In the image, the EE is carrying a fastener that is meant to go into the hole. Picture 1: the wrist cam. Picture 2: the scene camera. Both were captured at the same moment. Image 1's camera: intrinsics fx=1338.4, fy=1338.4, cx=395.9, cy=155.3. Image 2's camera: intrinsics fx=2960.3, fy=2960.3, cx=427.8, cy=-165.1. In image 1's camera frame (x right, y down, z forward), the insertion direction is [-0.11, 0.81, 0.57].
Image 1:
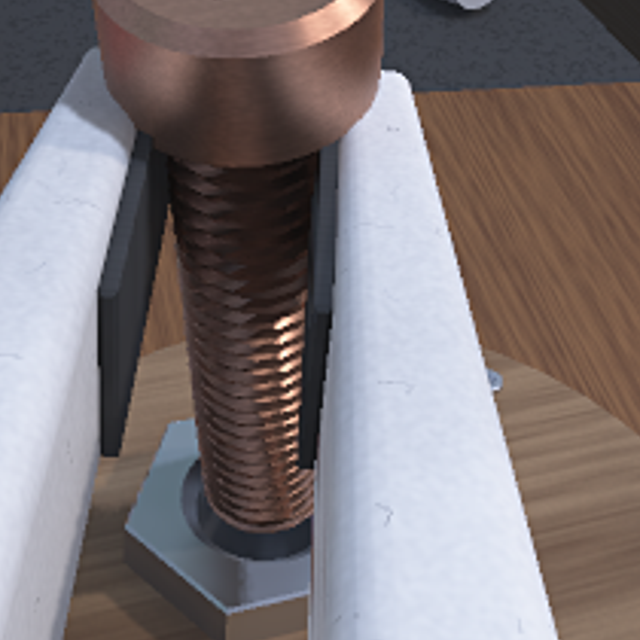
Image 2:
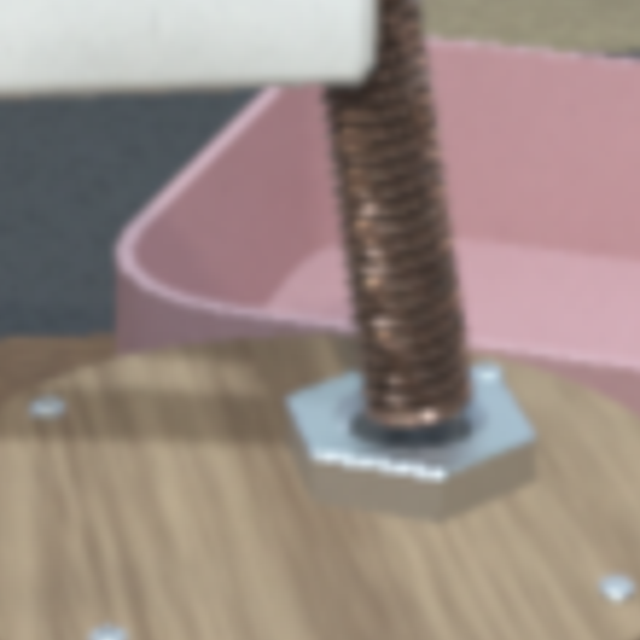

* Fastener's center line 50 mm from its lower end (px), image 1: (251, 209)
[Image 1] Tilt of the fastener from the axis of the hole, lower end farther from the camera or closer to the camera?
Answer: Farther
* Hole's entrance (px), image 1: (264, 495)
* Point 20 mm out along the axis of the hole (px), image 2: (414, 277)
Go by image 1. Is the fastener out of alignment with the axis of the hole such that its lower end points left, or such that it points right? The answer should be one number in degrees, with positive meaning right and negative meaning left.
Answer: 4.2
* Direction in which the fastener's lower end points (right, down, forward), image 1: [-0.04, 0.71, 0.70]
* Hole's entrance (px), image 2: (410, 414)
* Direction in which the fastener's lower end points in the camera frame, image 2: [0.13, 0.98, 0.16]
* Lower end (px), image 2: (419, 405)
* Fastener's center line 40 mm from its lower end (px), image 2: (380, 121)
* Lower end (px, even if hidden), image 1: (265, 480)
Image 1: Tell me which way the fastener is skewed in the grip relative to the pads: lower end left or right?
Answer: Right
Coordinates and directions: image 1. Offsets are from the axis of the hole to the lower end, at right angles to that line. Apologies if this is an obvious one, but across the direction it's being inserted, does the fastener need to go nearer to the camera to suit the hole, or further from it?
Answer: nearer
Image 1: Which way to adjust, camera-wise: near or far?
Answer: Near.
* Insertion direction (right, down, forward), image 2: [-0.02, 0.97, 0.25]
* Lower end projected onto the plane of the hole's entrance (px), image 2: (419, 415)
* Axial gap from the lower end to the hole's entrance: 1.4 mm
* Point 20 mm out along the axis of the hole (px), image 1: (273, 382)
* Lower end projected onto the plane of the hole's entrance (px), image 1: (264, 488)
